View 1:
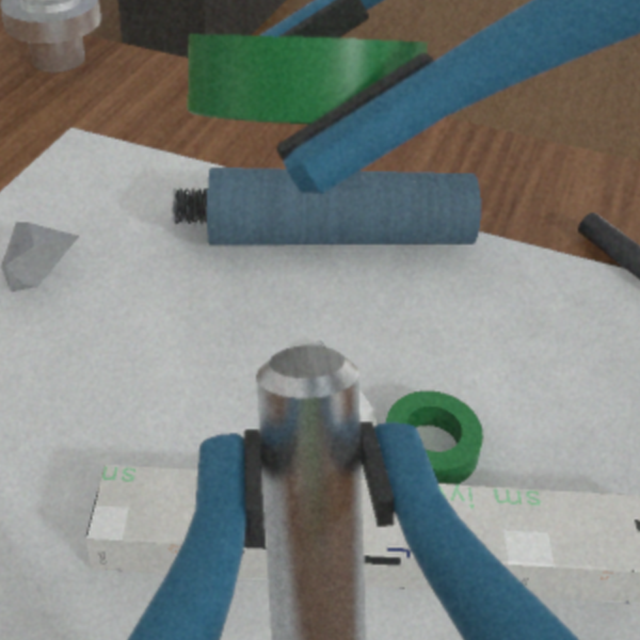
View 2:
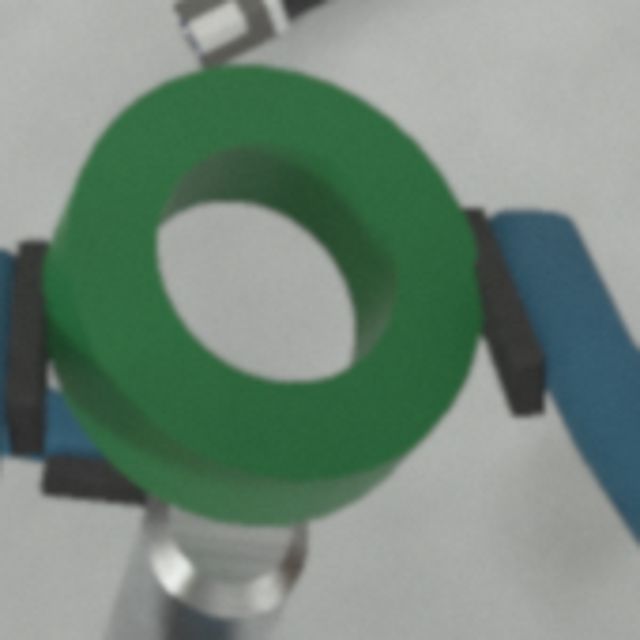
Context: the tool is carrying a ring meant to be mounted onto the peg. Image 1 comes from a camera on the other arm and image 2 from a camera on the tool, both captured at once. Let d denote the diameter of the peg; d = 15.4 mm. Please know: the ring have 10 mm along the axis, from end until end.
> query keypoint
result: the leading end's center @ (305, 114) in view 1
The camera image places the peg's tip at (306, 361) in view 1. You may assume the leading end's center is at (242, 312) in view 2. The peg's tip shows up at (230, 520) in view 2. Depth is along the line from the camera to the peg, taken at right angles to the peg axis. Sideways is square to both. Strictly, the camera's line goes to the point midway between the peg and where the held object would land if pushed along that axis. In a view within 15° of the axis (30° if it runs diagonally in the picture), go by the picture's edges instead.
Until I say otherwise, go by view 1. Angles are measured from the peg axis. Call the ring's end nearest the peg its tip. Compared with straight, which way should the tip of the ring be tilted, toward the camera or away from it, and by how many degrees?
Away from the camera, 6°
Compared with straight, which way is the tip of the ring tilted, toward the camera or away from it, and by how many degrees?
Toward the camera, 6°
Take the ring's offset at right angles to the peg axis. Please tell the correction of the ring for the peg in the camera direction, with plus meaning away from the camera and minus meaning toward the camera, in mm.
+6 mm
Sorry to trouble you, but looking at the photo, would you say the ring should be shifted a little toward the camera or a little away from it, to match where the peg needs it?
away
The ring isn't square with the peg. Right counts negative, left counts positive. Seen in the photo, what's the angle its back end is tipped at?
-4°
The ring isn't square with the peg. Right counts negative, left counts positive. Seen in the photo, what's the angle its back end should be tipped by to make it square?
4°
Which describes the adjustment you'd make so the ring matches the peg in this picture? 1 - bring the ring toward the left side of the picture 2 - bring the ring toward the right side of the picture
1
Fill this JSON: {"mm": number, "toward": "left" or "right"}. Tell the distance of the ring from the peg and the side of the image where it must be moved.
{"mm": 1, "toward": "left"}
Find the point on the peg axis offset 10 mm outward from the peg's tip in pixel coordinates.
(304, 298)
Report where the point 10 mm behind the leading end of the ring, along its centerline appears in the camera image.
(307, 38)
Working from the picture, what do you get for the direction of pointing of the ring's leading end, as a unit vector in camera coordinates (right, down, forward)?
[-0.03, 0.99, 0.14]
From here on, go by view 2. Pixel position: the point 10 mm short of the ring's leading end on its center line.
(278, 257)
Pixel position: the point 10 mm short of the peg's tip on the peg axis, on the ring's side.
(250, 472)
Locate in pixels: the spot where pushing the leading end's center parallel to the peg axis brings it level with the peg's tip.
(167, 522)
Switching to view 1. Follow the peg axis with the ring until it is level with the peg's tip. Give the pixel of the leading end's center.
(315, 378)
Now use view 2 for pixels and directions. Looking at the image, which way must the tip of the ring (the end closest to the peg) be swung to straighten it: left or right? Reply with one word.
right
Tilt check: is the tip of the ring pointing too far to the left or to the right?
left
